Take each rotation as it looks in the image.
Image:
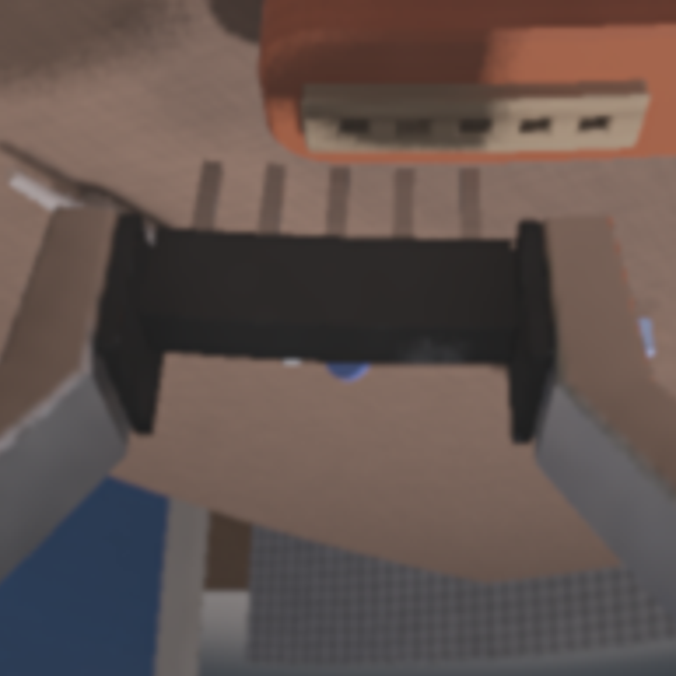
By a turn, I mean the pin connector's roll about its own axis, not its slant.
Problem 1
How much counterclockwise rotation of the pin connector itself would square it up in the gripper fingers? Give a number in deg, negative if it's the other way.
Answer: 0
